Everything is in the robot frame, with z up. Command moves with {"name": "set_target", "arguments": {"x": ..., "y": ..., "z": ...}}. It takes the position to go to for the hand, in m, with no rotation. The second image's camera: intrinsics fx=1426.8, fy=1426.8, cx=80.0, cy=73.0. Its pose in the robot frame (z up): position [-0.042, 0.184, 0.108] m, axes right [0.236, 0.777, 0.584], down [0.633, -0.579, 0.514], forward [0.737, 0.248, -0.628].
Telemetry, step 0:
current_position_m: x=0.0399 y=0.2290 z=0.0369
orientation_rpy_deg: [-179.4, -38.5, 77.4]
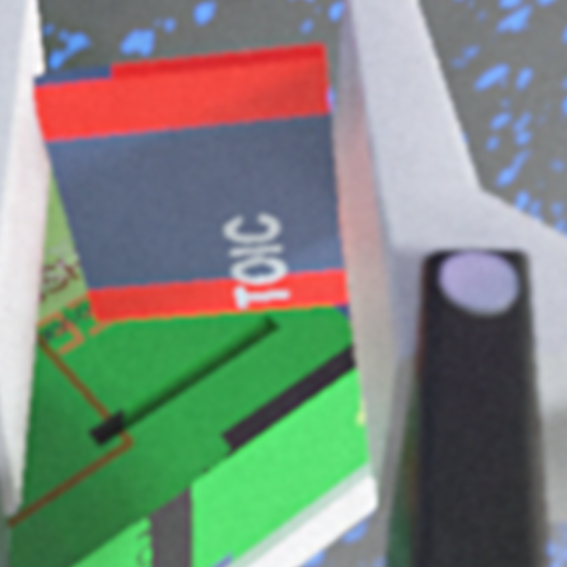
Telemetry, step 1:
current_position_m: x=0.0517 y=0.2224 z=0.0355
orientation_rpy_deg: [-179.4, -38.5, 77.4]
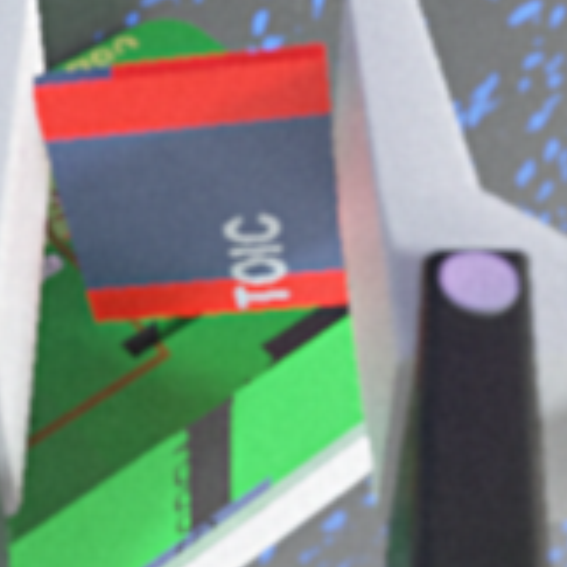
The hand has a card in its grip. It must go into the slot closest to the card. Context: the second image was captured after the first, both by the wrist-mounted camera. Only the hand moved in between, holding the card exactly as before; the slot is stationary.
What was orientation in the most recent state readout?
[-179.4, -38.5, 77.4]
